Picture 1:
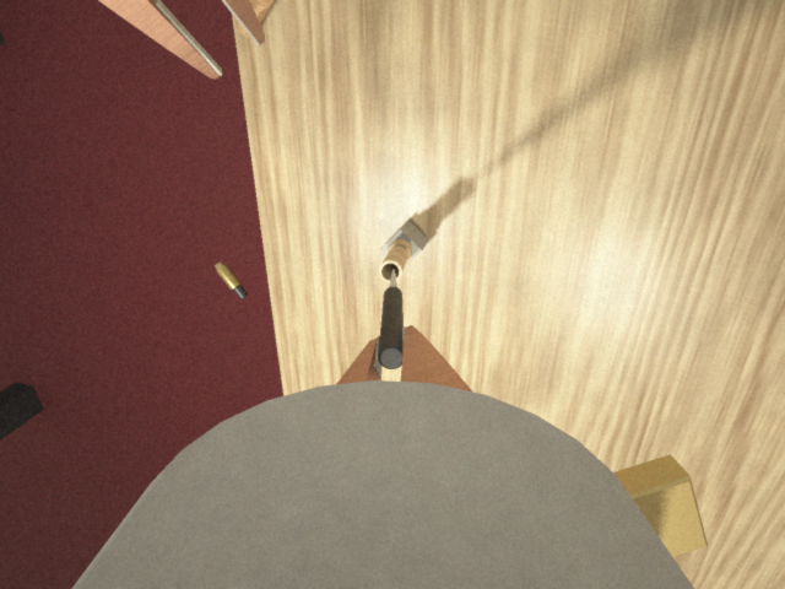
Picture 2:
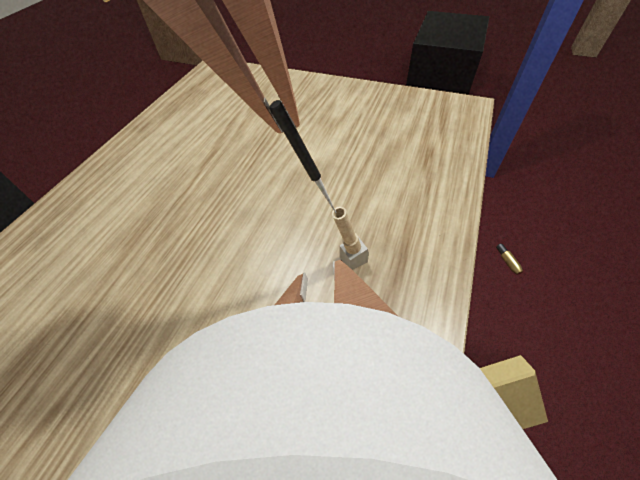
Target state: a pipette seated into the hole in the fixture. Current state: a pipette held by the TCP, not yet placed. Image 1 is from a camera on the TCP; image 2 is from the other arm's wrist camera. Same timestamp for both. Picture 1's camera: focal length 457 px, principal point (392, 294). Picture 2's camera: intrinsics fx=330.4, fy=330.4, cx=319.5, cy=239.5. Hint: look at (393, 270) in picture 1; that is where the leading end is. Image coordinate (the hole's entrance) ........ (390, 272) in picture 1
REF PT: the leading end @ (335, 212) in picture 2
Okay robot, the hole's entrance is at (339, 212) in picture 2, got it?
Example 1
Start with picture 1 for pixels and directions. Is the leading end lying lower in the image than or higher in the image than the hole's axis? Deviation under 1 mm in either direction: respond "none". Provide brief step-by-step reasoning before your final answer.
Leading end at (393, 270), hole at (390, 272)
Gap along the axis ≈ 2.8 mm
Pushed straight in, it lands at (394, 269)
Its miss has a component of 2.9 px toward the top of the picture
Scale that way ≈ 1.52 px/mm
Offset = 2.9 / 1.52 = 1.9 mm
So: Higher
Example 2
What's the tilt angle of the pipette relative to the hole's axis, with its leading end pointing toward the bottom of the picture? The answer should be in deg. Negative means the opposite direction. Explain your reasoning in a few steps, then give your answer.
Leading end at (393, 270)
50 mm back along its center line: (393, 292)
If it were straight, that would be at (384, 290)
The difference has a component of 2.0 px toward the bottom of the picture
At about 1.82 px/mm, that's 2.0 / 1.82 = 1.1 mm
Its tail end leans asin(1.1 / 50) = 1° that way, so its leading end points toward the top of the picture
So: -1
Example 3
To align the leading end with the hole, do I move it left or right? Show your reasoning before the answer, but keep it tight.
Leading end at (393, 270), hole at (390, 272)
Gap along the axis ≈ 2.8 mm
Pushed straight in, it lands at (394, 269)
Its miss has a component of 3.7 px right
Scale that way ≈ 1.55 px/mm
Offset = 3.7 / 1.55 = 2.4 mm
So: Left
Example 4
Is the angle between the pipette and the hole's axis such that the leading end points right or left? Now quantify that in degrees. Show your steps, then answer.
Leading end at (393, 270)
50 mm back along its center line: (393, 292)
If it were straight, that would be at (384, 290)
The difference has a component of 8.8 px right
At about 1.88 px/mm, that's 8.8 / 1.88 = 4.7 mm
Its tail end leans asin(4.7 / 50) = 5° that way, so its leading end points left
So: Left, 5 deg
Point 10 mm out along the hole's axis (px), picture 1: (388, 275)
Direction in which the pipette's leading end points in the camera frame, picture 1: [0.01, -0.29, 0.96]
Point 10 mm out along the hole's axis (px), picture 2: (336, 207)
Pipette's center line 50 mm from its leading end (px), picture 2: (317, 180)
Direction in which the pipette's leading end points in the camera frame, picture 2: [0.35, 0.50, 0.79]
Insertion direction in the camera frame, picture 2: [0.27, 0.47, 0.84]
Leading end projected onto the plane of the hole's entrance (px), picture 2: (336, 214)
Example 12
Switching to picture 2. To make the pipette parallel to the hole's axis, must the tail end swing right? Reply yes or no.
Yes
